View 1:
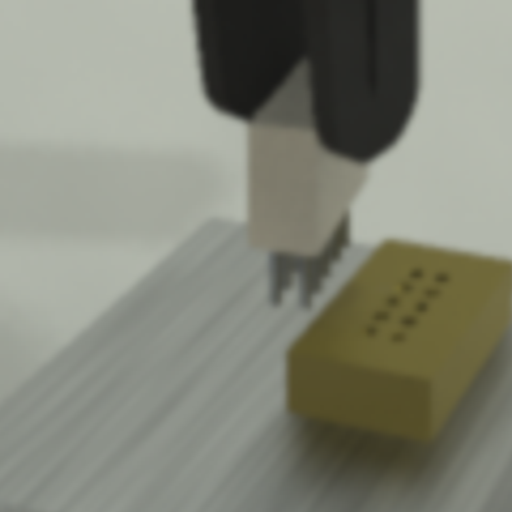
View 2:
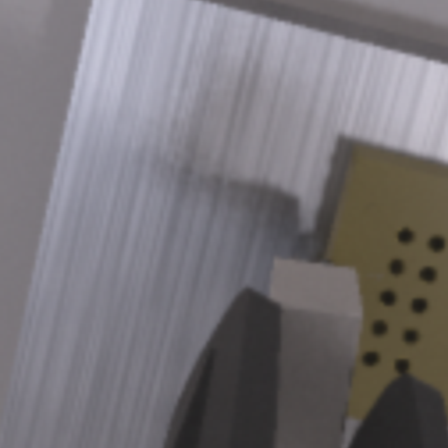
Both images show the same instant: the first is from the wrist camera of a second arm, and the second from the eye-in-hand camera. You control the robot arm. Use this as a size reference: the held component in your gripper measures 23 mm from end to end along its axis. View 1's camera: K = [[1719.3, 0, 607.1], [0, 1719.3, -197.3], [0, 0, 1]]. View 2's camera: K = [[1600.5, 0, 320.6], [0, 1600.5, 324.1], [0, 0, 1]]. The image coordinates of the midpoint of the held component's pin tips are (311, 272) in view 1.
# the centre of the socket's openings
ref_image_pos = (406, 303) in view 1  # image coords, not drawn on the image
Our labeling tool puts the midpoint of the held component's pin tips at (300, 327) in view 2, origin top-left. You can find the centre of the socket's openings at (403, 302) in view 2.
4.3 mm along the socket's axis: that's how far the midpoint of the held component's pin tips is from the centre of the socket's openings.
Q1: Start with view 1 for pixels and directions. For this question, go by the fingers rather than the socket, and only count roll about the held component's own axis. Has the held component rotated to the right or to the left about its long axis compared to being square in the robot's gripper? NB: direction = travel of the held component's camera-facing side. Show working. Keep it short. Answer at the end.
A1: Across its leading end, its midline runs from (291, 270) to (331, 275)
Square in the fingers, that would run from (295, 266) to (327, 279)
So it's rolled about 22° to the right
So: right

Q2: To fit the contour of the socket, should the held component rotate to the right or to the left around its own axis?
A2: left
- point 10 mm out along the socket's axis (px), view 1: (407, 226)
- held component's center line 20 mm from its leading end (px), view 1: (310, 117)
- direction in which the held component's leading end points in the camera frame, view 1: [-0.04, 0.96, 0.27]
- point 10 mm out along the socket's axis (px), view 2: (410, 327)
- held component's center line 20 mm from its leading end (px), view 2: (303, 393)
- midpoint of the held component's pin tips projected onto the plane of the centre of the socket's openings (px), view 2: (300, 316)
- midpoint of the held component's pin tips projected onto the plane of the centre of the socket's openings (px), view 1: (311, 305)

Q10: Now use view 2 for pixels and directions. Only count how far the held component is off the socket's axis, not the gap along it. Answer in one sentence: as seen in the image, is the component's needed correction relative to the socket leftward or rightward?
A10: Its needed correction is rightward.

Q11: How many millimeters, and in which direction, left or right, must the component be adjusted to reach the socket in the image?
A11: 11.1 mm, right
